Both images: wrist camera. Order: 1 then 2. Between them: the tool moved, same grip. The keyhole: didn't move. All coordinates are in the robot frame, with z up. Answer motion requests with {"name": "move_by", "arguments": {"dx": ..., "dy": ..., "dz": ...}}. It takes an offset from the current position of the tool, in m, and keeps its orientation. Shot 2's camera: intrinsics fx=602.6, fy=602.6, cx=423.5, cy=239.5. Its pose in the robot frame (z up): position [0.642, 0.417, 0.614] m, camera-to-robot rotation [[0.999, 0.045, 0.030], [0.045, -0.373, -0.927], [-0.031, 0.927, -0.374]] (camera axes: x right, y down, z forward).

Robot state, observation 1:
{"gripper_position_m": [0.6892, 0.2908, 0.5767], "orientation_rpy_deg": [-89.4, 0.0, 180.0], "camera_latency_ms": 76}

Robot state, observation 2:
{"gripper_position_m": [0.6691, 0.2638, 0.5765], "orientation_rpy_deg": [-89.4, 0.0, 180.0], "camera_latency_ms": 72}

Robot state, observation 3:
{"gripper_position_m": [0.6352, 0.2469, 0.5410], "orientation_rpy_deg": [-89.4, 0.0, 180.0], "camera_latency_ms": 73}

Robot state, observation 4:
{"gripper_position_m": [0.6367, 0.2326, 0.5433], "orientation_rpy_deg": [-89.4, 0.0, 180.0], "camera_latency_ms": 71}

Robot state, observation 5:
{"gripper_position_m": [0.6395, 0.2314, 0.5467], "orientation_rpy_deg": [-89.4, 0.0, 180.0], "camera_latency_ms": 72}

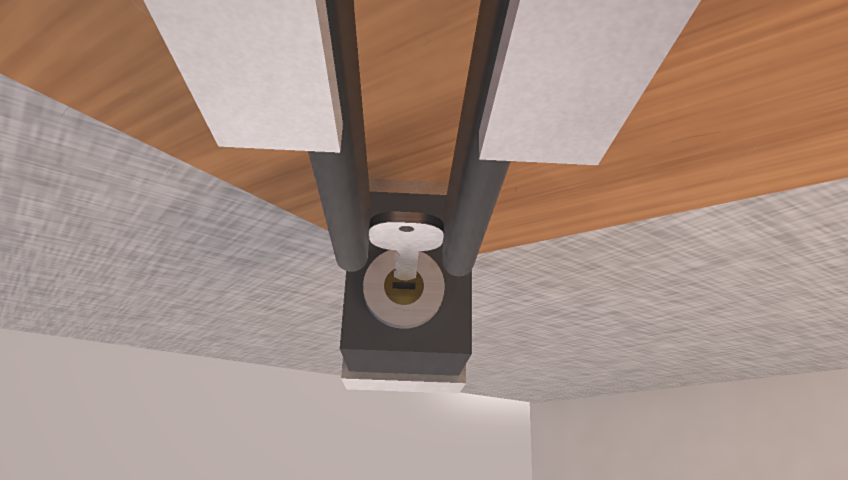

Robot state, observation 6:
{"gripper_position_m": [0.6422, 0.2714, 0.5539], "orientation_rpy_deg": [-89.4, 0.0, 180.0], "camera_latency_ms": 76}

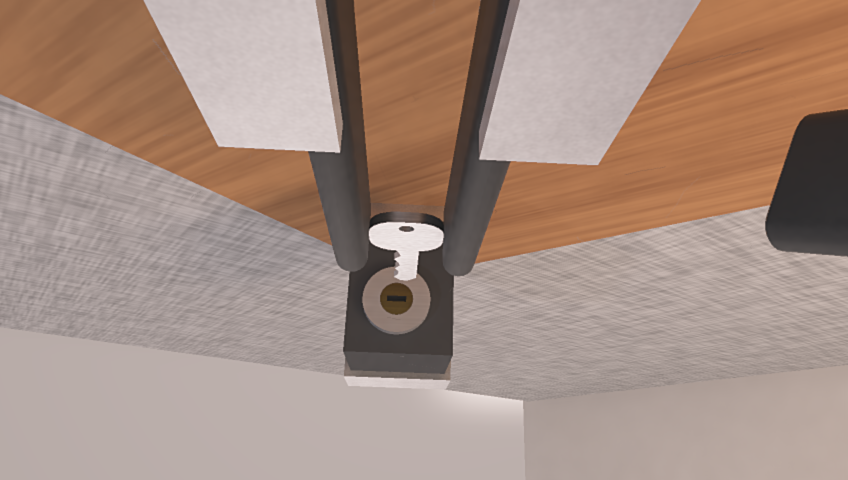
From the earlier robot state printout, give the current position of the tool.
[0.6422, 0.2714, 0.5539]

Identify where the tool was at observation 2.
[0.6691, 0.2638, 0.5765]
